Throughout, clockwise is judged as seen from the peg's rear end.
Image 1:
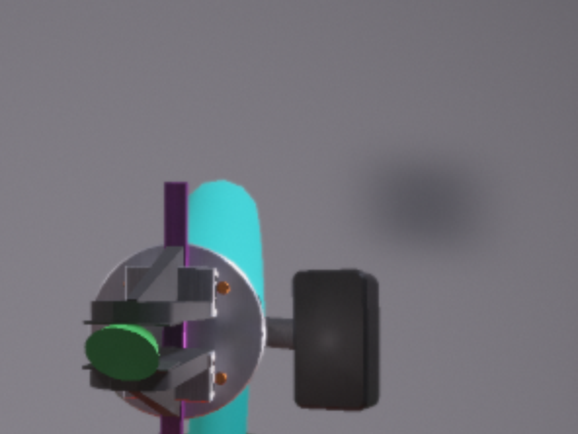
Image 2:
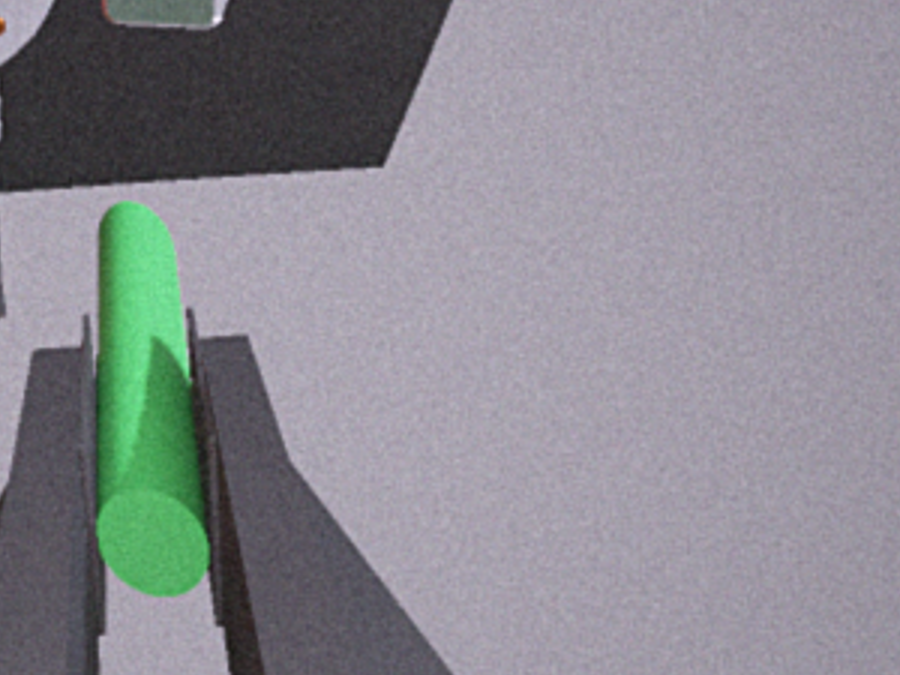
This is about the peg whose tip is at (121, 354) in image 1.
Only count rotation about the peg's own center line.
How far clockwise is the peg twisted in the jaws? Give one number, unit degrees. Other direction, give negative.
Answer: -15
